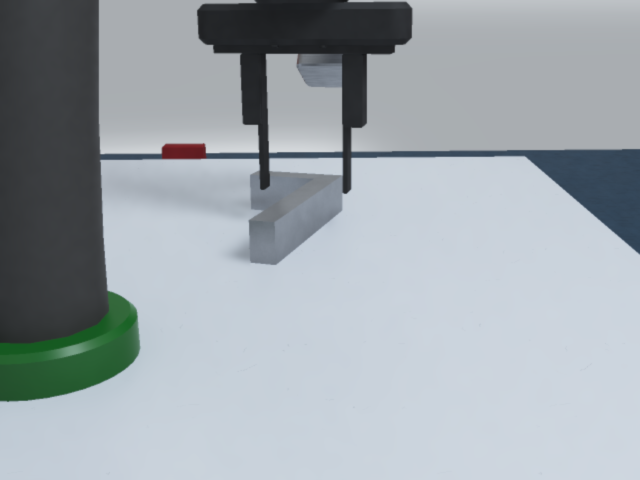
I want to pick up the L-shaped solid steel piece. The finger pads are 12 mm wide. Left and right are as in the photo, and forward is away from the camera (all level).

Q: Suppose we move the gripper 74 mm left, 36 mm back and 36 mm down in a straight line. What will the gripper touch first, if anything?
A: The L-shaped solid steel piece
